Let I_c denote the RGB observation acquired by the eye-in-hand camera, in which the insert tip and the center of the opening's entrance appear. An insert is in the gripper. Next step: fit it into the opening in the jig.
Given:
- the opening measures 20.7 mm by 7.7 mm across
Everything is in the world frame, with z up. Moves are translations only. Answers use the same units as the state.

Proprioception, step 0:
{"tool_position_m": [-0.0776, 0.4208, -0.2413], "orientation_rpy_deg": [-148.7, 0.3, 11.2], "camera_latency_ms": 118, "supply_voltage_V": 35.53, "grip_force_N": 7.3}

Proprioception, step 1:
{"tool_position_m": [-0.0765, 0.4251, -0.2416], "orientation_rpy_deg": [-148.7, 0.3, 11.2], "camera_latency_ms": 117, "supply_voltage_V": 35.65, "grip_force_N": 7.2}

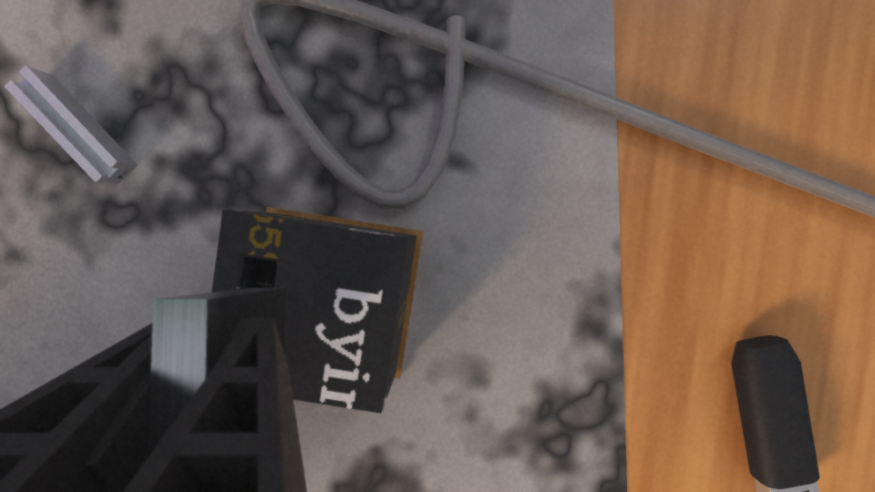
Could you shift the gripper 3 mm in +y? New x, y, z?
[-0.0765, 0.4281, -0.2416]
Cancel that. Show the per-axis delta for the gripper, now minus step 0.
[0.0011, 0.0043, -0.0003]
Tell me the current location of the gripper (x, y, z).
[-0.0765, 0.4251, -0.2416]
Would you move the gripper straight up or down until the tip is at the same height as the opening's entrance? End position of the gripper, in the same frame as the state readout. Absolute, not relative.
[-0.0765, 0.4251, -0.2513]
